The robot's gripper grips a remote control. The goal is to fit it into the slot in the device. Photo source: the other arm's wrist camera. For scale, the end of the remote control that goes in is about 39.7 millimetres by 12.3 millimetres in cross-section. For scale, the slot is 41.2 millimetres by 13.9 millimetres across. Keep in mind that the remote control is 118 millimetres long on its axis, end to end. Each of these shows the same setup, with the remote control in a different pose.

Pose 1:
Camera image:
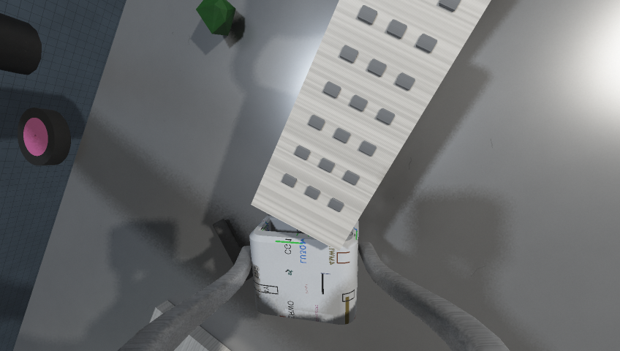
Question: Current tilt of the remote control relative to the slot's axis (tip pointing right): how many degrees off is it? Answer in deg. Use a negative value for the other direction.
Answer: -26
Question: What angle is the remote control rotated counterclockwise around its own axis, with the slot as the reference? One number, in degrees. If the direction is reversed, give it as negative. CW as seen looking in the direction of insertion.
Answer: 1

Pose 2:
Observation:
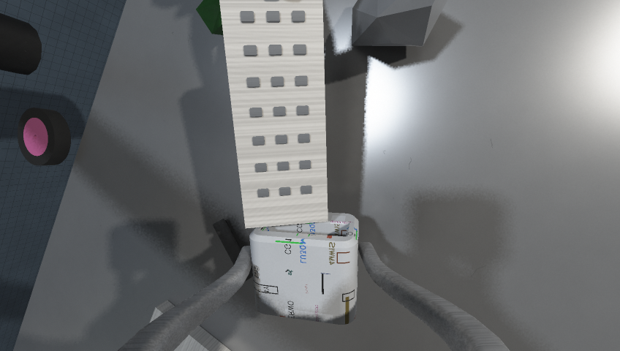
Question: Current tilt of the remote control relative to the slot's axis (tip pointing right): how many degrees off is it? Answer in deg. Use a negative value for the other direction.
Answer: 1
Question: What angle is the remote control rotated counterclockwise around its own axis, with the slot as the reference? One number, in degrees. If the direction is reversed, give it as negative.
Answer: 18

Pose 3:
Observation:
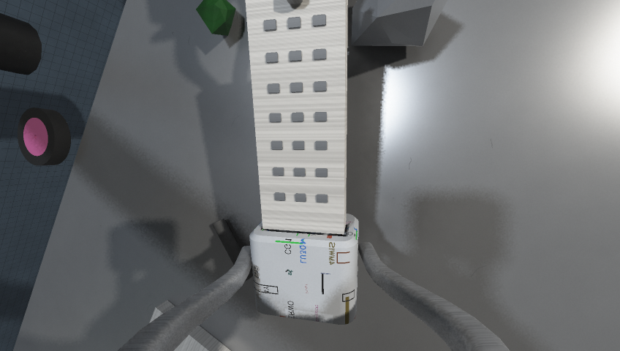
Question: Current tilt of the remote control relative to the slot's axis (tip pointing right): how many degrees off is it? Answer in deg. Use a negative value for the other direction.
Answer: 0
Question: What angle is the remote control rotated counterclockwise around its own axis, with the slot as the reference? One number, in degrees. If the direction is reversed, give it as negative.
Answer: 0

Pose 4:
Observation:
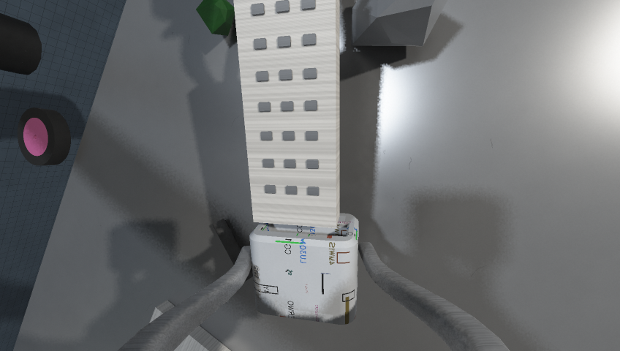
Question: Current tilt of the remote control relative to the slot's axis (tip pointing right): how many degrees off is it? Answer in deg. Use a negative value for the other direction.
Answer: 0
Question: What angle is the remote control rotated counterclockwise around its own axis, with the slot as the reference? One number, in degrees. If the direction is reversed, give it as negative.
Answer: -1

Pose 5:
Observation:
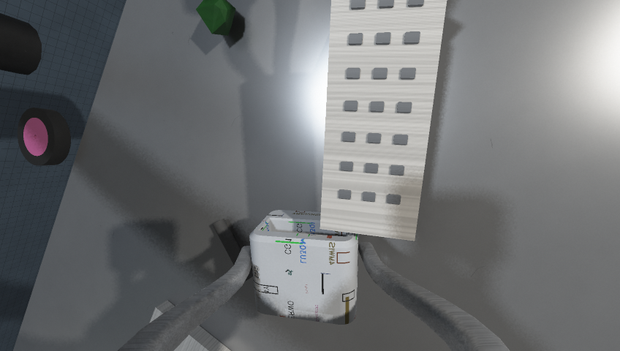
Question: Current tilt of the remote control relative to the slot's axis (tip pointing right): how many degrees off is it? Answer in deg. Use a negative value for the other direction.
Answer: -3
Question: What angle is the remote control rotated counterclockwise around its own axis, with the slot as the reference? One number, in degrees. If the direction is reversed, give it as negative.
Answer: -1

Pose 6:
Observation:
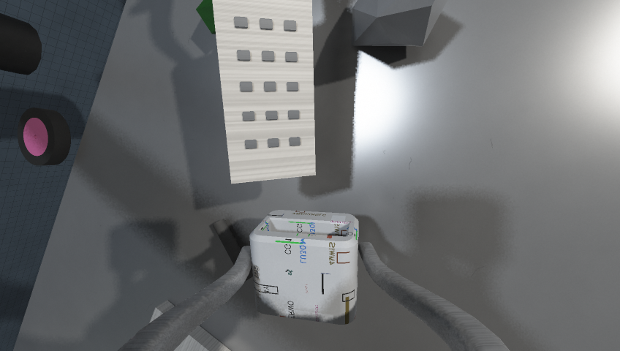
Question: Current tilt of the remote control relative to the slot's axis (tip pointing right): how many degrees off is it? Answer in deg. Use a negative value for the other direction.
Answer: 0
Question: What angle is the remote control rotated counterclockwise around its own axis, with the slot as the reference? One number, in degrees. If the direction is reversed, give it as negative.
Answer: 29
